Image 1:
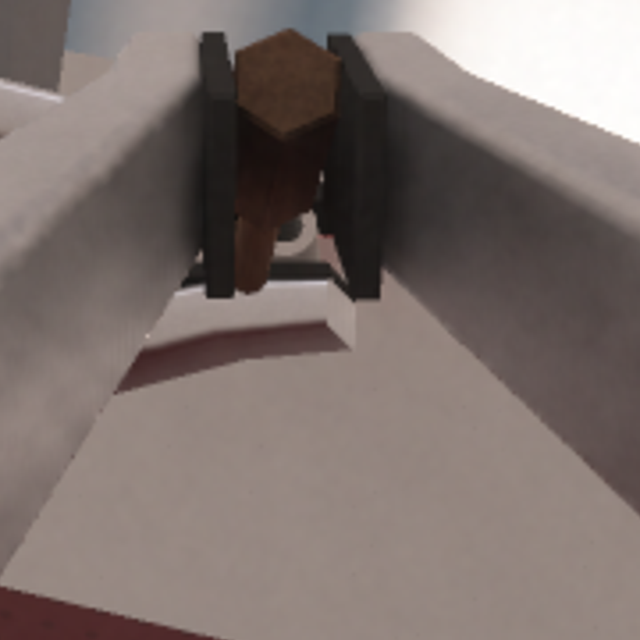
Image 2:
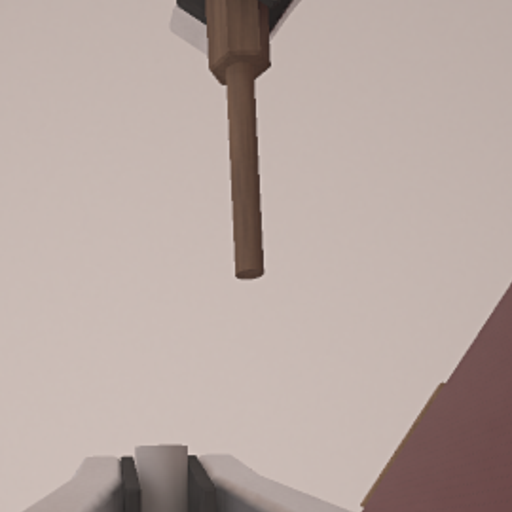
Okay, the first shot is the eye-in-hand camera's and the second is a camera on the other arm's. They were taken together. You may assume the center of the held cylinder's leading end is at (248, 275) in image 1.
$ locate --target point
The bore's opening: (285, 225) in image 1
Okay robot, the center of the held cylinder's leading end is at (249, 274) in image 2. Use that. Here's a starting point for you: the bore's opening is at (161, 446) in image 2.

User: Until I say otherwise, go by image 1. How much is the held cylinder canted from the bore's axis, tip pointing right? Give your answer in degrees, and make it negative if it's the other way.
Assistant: -7
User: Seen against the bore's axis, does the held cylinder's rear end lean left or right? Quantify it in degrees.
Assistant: Right, 7°
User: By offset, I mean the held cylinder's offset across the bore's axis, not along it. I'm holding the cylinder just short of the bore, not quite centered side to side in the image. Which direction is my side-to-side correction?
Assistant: Rightward.
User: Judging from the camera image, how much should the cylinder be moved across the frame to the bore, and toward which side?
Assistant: 6 mm toward the right
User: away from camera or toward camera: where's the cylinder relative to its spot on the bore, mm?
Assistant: toward camera, 14 mm
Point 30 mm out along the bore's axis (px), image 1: (274, 158)
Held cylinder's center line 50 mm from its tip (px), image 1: (275, 141)
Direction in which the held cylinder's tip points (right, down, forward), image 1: [0.04, 0.38, 0.92]
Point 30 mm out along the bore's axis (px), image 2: (158, 272)
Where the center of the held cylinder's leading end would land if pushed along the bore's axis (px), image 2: (252, 444)
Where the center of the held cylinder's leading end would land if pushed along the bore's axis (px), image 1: (262, 327)
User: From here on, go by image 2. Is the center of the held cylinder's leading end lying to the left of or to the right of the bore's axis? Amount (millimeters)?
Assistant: Right, 15 mm
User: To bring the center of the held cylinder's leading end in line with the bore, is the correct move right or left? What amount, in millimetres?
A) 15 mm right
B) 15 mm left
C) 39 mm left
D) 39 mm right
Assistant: B
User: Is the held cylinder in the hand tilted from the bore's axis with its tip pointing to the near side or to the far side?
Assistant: Near side
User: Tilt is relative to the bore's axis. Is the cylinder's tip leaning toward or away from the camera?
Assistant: It's leaning toward the camera.
